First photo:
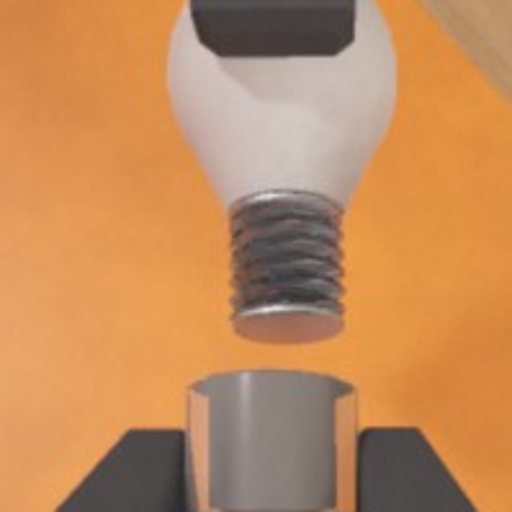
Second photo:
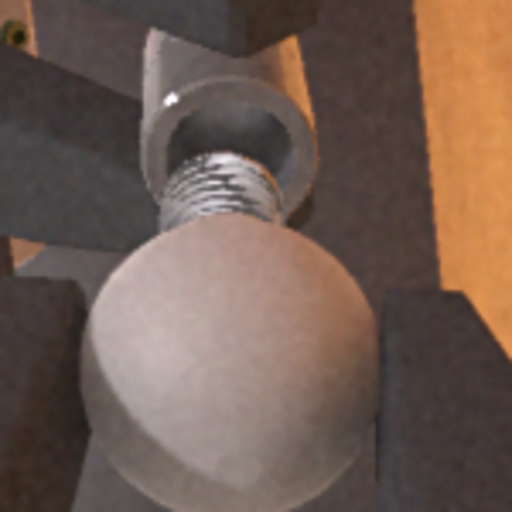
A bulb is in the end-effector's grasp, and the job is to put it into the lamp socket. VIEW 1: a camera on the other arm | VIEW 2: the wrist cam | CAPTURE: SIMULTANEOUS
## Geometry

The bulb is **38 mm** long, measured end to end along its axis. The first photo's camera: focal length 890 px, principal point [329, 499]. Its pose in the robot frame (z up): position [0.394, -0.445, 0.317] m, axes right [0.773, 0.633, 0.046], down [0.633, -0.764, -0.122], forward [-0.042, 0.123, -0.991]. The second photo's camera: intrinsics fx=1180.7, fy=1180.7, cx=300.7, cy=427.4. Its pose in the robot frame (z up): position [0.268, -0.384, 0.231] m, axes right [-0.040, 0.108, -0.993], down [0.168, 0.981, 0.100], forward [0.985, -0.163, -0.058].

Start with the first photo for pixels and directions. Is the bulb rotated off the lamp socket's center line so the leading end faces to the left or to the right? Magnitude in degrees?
right, 1°
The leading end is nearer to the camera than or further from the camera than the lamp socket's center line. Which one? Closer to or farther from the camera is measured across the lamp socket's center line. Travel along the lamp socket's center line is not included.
nearer
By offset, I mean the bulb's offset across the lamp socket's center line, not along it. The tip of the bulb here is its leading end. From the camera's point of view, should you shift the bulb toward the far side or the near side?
The far side
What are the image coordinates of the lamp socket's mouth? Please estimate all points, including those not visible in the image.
[272, 388]
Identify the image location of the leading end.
[288, 330]
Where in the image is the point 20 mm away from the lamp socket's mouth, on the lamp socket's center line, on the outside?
[273, 197]
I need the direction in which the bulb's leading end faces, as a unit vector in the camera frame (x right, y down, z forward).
[0.03, 1.00, -0.10]
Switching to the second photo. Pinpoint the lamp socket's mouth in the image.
[230, 161]
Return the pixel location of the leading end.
[221, 206]
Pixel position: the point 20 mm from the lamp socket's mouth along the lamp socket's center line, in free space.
[239, 274]
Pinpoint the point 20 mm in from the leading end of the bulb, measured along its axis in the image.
[229, 325]
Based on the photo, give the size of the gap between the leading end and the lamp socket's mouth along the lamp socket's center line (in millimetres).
6 mm
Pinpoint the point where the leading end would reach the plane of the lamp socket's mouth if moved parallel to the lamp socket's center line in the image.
[219, 176]
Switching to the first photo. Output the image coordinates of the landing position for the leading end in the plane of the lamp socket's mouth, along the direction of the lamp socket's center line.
[288, 386]
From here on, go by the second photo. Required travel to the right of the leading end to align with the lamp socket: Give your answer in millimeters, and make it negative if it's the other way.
1
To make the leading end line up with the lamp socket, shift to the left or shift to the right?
right
